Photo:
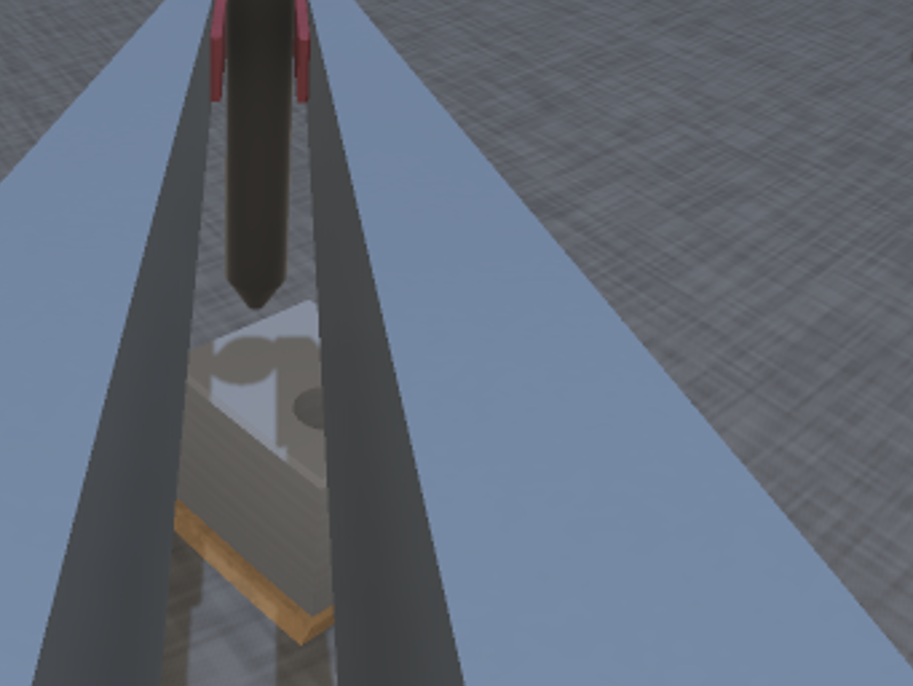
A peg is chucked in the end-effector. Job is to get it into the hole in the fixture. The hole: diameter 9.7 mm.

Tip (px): [255, 305]
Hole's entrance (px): [329, 408]
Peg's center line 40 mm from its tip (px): [260, 32]
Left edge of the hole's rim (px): [292, 407]
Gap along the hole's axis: 7.6 mm
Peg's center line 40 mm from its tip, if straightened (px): [260, 32]
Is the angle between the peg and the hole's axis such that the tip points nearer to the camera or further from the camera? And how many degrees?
0 degrees
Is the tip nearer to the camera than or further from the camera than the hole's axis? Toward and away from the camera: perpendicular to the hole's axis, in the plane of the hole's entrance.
Further
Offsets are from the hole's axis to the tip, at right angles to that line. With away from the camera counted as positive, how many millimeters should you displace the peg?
-12.9 mm
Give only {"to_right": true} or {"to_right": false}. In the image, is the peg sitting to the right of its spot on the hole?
{"to_right": false}
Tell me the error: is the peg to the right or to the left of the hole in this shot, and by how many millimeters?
To the left, 10.5 millimeters
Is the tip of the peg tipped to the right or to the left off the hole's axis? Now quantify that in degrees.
0 degrees
